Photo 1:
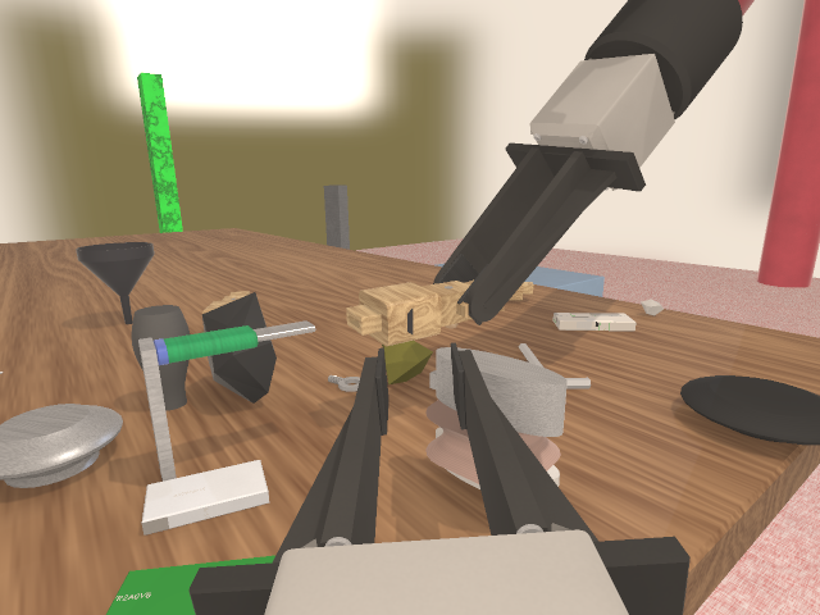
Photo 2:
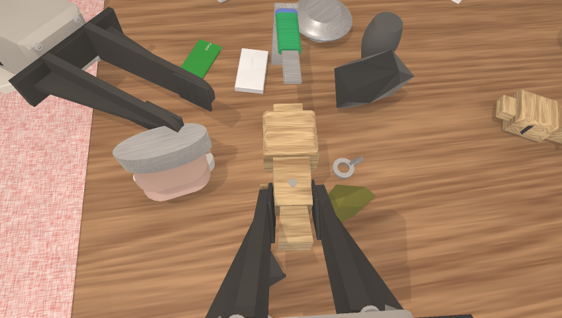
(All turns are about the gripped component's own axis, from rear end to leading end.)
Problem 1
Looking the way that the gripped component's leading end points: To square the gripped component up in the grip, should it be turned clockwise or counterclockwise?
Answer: Counterclockwise
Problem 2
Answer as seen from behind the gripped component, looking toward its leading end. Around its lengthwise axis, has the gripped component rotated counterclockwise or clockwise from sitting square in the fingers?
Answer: Clockwise
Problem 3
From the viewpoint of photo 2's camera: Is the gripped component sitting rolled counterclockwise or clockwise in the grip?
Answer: Clockwise
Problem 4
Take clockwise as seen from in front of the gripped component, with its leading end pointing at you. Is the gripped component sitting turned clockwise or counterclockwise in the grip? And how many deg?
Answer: Counterclockwise, 4°
